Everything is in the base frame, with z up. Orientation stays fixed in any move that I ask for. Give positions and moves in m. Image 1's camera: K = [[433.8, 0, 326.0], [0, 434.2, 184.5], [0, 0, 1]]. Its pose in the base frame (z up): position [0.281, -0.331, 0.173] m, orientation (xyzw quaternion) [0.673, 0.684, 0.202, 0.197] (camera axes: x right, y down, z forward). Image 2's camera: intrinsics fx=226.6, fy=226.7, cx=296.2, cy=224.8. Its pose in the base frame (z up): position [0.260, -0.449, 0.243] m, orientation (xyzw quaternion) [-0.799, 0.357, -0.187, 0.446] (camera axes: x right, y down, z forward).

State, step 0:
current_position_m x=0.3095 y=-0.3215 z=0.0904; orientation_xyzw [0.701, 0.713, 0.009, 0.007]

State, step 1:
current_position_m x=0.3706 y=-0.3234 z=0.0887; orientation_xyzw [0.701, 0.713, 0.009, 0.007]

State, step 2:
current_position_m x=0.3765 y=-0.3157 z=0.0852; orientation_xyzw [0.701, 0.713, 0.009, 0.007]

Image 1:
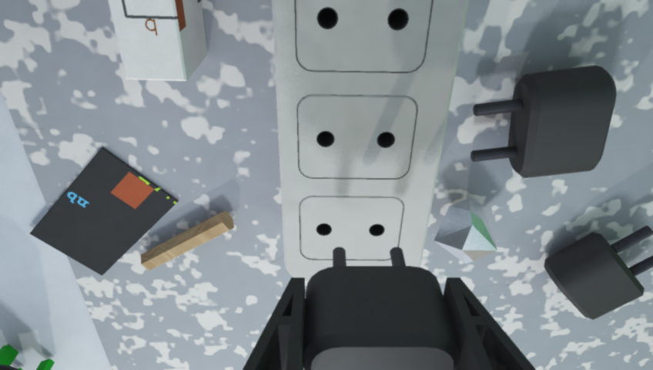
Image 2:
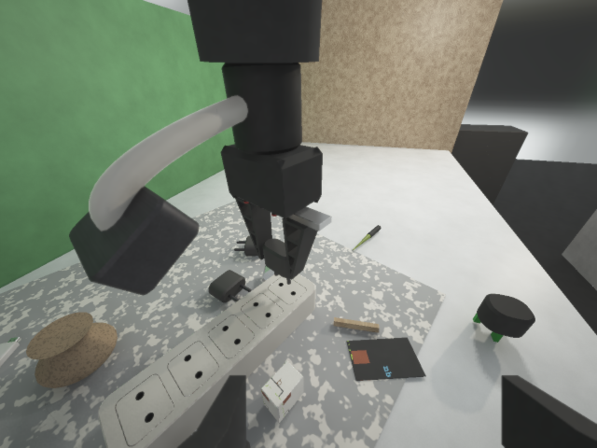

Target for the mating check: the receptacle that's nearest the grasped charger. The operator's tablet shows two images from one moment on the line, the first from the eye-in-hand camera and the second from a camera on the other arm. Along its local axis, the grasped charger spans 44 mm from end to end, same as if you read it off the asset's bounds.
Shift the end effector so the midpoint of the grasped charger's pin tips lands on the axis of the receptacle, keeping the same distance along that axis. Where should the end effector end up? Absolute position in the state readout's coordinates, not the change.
x=0.3775 y=-0.3207 z=0.0852

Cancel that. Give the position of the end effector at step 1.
x=0.3706 y=-0.3234 z=0.0887

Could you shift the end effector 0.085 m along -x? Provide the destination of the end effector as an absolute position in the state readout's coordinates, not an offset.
x=0.2915 y=-0.3157 z=0.0852
